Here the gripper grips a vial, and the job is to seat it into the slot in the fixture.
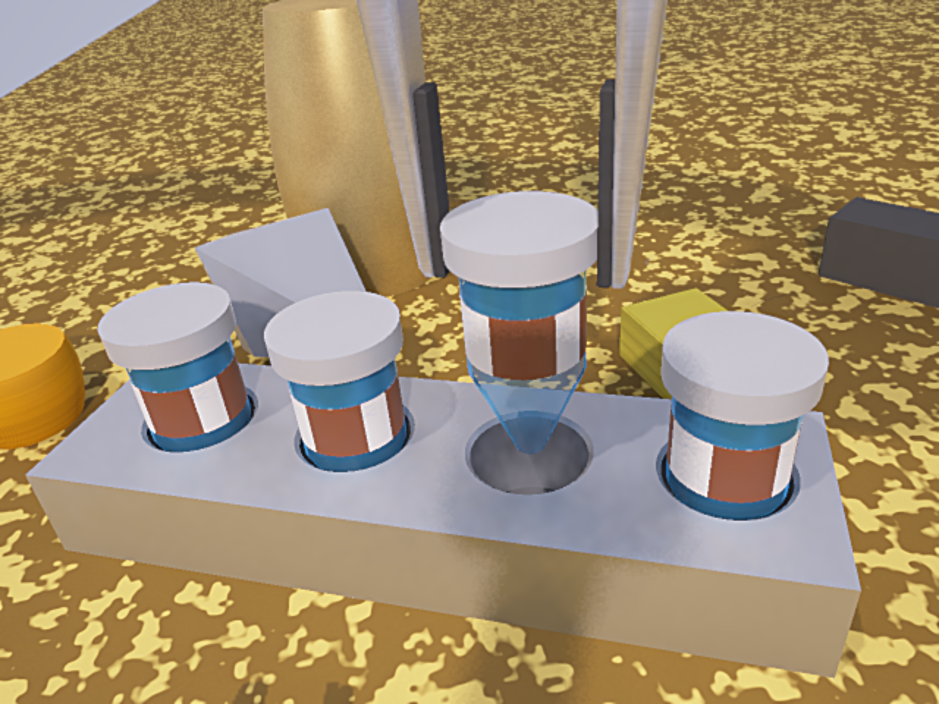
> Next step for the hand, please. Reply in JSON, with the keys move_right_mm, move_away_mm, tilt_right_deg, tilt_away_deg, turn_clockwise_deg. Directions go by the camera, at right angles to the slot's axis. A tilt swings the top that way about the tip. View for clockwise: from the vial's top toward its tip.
{"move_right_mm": -0.4, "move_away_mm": 0.2, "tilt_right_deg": 0, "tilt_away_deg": 0, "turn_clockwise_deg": 0}
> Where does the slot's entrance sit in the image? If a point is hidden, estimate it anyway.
(528, 449)
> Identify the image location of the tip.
(530, 445)
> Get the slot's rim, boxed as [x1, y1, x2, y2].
[469, 413, 588, 491]
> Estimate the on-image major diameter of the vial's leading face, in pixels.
27 px
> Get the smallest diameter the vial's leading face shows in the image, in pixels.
18 px
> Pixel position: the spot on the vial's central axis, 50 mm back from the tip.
(519, 225)
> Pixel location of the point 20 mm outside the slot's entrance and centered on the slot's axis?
(524, 372)
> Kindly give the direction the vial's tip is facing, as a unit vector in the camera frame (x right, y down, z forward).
[0.08, 0.84, 0.54]
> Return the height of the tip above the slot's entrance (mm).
1.4 mm
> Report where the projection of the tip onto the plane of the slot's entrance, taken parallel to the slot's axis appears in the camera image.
(530, 450)
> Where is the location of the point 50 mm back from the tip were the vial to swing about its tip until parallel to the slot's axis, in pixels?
(520, 224)
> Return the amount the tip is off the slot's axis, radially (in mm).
0.5 mm
